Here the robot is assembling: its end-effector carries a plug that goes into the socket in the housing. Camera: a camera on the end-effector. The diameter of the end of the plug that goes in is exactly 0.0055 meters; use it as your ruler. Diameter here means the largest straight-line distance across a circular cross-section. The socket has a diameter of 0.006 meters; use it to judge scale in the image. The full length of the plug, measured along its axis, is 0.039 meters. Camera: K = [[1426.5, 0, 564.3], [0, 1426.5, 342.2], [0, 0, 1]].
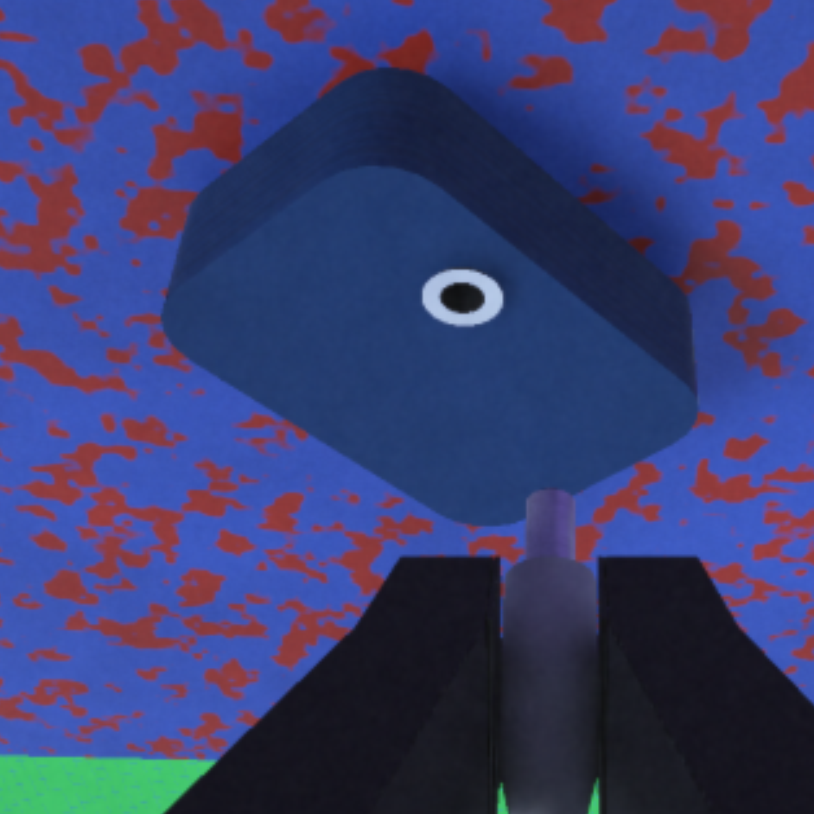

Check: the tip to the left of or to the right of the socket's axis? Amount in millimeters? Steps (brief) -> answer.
Tip at (550, 497), socket at (462, 297)
Gap along the axis ≈ 34.8 mm
Pushed straight in, it lands at (553, 276)
Its miss has a component of 89.6 px right
Scale that way ≈ 7.74 px/mm
Offset = 89.6 / 7.74 = 11.6 mm
Answer: Right, 11.6 mm
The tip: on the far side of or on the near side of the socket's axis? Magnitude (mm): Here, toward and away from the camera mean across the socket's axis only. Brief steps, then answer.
Tip at (550, 497), socket at (462, 297)
Gap along the axis ≈ 34.8 mm
Pushed straight in, it lands at (553, 276)
Its miss has a component of 25.3 px to the near side
Scale that way ≈ 5.39 px/mm
Offset = 25.3 / 5.39 = 4.7 mm
Answer: Near side, 4.7 mm
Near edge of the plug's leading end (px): (551, 487)
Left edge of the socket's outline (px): (439, 296)
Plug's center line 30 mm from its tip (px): (548, 747)
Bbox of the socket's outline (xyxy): [439, 281, 485, 313]
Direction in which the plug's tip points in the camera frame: [0.00, -0.74, 0.67]
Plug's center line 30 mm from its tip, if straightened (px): (547, 747)
